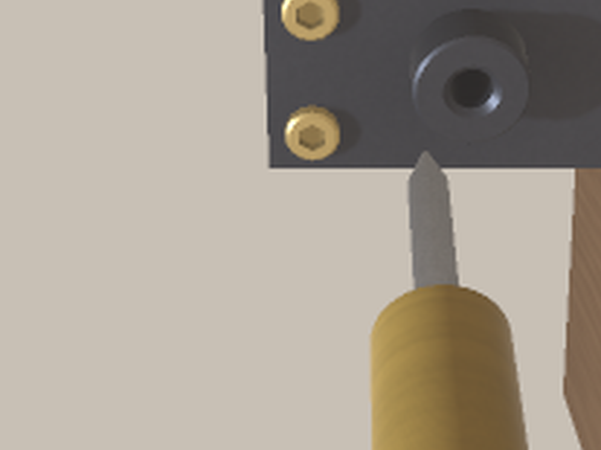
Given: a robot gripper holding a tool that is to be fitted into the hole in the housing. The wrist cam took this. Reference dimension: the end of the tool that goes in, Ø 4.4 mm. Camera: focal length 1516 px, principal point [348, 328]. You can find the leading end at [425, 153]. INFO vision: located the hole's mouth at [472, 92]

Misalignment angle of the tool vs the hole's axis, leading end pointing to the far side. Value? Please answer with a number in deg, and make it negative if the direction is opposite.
0
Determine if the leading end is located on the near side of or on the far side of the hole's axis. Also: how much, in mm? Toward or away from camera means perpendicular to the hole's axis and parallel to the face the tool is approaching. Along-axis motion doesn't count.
1.8 mm to the far side
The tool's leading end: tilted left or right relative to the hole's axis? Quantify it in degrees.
0°
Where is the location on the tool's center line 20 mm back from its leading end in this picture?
[433, 254]
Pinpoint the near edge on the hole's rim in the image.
[470, 73]
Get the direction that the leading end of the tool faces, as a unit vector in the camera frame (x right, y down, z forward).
[0.00, -0.60, 0.80]
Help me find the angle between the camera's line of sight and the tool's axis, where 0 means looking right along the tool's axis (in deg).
30
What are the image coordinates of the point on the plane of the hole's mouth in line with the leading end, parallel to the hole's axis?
[422, 112]
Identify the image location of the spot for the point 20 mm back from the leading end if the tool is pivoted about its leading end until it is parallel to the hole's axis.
[433, 254]
